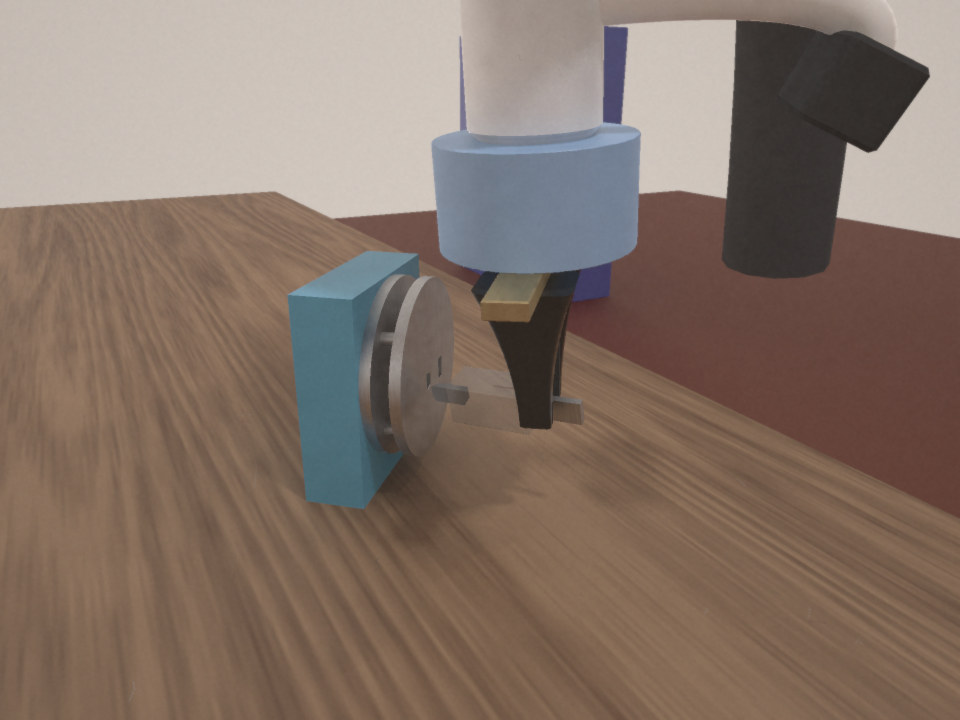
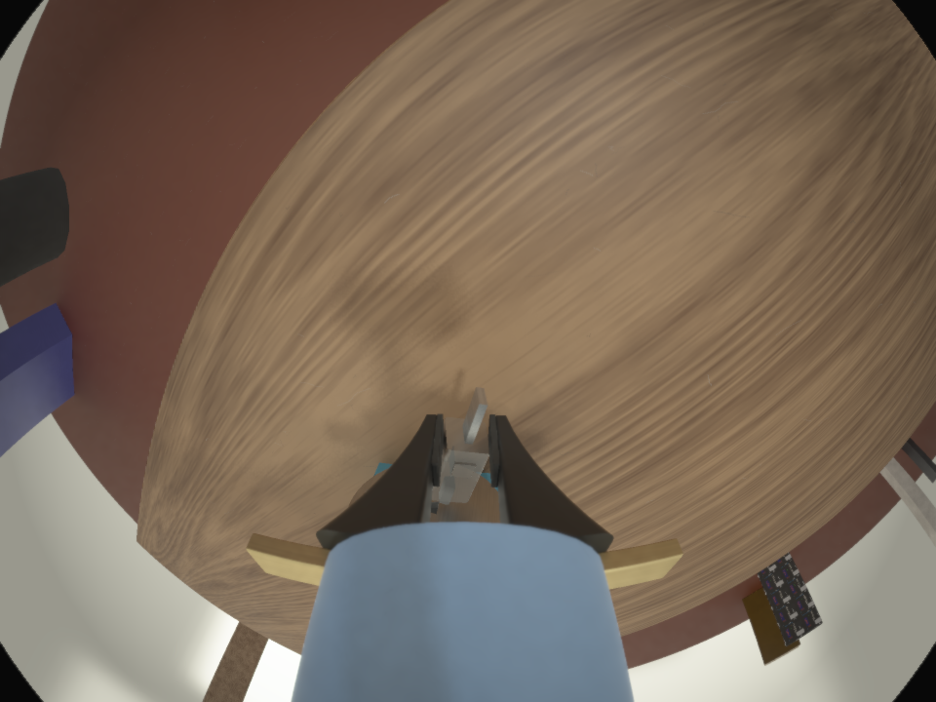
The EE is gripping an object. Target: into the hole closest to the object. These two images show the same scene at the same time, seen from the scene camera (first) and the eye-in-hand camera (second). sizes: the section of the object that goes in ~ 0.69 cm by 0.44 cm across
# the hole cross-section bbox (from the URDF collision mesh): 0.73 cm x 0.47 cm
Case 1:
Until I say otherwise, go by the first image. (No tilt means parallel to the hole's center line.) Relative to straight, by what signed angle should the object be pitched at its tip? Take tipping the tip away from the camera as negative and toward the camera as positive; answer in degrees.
+15°
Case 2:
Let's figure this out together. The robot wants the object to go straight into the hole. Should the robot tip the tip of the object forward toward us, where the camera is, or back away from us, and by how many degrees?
Forward toward us, 15 degrees.
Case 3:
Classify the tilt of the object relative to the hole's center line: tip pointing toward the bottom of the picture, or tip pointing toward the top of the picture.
up
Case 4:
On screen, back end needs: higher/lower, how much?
Higher, 2°
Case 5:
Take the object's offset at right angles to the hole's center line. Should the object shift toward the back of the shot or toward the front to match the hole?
Toward the back
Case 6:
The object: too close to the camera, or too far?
Too close
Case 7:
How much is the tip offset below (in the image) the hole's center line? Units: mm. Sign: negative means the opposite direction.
3.6
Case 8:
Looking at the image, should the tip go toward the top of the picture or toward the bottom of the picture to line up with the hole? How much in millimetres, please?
up, 3.6 mm
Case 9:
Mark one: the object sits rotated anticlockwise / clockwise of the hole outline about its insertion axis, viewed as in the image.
anticlockwise
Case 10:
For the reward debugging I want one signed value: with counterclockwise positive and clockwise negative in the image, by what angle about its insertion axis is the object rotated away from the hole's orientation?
12°
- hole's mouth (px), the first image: (428, 380)
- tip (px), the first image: (434, 390)
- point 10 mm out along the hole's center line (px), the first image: (452, 382)
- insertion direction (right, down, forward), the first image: [-0.97, -0.09, 0.21]
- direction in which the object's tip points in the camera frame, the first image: [-0.88, -0.11, 0.45]
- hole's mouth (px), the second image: (432, 507)
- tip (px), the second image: (442, 500)
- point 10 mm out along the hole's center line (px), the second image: (431, 493)
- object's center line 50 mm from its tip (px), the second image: (472, 422)
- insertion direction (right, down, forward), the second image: [-0.02, 0.91, 0.42]
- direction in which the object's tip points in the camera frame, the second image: [-0.26, 0.84, 0.48]
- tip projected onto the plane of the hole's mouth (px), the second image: (443, 504)
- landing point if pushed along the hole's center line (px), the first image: (425, 389)
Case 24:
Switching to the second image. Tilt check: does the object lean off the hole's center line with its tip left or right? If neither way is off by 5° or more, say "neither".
left
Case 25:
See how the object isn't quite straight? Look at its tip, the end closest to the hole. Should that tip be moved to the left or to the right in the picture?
Right
